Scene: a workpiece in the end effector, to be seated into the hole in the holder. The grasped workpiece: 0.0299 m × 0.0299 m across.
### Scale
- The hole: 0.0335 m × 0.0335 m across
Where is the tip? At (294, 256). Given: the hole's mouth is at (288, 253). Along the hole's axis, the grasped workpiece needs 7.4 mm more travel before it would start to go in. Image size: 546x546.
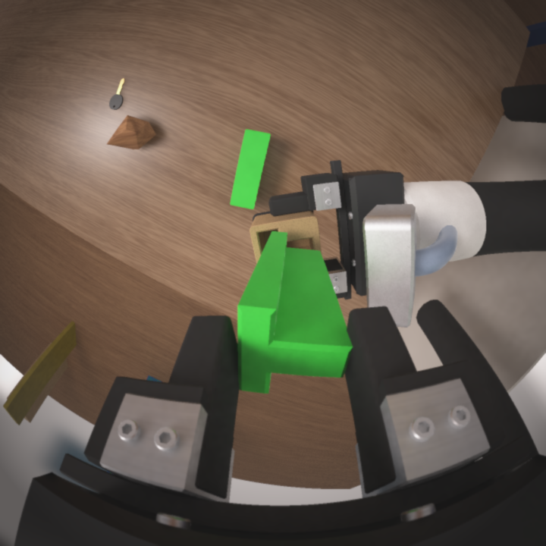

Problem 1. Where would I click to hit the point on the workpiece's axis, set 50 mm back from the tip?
(294, 290)
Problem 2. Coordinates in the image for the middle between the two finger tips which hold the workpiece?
(291, 336)
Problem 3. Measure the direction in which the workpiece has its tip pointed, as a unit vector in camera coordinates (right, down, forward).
[0.08, -0.35, 0.93]
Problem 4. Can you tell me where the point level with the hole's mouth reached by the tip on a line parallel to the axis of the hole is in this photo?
(294, 252)
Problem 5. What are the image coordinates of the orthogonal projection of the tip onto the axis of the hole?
(288, 257)
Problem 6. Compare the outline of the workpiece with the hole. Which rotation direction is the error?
Clockwise
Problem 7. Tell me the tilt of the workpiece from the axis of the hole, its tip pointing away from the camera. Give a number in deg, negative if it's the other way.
5
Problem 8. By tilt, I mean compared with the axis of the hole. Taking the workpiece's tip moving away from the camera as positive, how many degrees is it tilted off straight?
5°
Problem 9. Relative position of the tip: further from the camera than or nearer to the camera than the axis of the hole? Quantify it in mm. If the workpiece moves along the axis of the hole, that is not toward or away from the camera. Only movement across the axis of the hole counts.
0.0 mm
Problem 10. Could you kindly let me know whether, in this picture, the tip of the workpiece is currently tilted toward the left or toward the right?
The tip is tilted toward the right.
